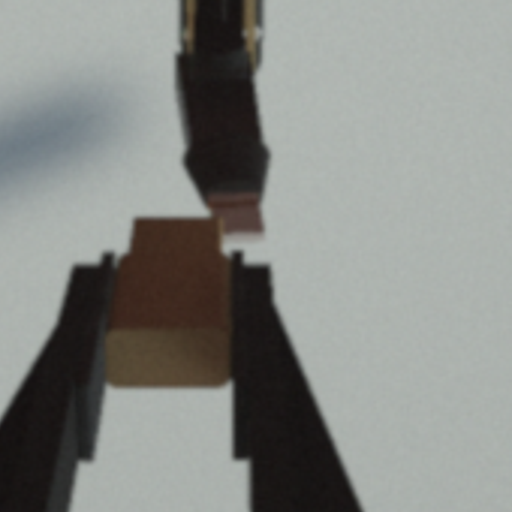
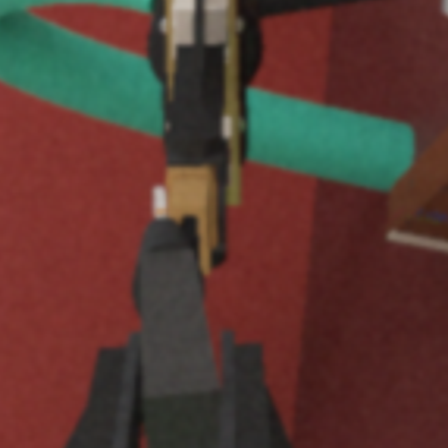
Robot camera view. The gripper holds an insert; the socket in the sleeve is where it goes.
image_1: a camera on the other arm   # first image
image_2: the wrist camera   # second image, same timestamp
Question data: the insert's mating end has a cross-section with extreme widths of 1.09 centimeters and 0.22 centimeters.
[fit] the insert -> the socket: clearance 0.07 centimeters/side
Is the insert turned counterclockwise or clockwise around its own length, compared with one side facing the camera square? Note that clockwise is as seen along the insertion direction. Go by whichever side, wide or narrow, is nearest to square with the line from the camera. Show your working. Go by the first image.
Across its leading end, its midline runs from [213, 239] to [264, 236]
Square to the camera, that would run from [214, 242] to [264, 233]
So it's rolled about 8° counterclockwise
So: Counterclockwise
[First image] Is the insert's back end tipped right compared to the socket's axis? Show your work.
Leading end at [239, 238]
50 mm back along its center line: [219, 111]
If it were straight, that would be at [236, 129]
The difference has a component of 18.2 px left
At about 4.06 px/mm, that's 18.2 / 4.06 = 4.5 mm
Its back end leans asin(4.5 / 50) = 5° that way, so its leading end points right
So: No
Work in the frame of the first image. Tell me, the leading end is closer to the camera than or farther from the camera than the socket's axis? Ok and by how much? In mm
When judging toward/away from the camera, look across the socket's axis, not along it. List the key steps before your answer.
The first image: leading end at [239, 238], socket at [178, 235]
The second image: leading end at [160, 209], socket at [190, 241]
Let g be the gap along the axis, d the offset away from the first image's camera, and s the offset to the right in the first image
s ≈ 12.0 mm
In the first image it looks 0.3 mm out along the axis: 0.51 g - 0.86 d + 0.05 s = 0.3
In the second image it looks -6.7 mm across the axis (right is positive): -0.99 d - 0.12 s = -6.7
Solving: g = 8.4 mm, d = 5.3 mm
So: Farther, 5.3 mm
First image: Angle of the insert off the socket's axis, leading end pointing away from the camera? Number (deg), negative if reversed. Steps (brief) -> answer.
Leading end at [239, 238]
50 mm back along its center line: [219, 111]
If it were straight, that would be at [236, 129]
The difference has a component of 18.8 px closer to the camera
At about 3.74 px/mm, that's 18.8 / 3.74 = 5.0 mm
Its back end leans asin(5.0 / 50) = 6° that way, so its leading end points farther from the camera
So: +6
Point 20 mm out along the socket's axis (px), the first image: [182, 184]
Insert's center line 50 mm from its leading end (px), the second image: [175, 361]
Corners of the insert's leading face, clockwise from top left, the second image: [154, 188], [164, 187], [166, 230], [156, 231]
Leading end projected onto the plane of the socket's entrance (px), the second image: [162, 192]
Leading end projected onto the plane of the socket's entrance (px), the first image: [239, 261]
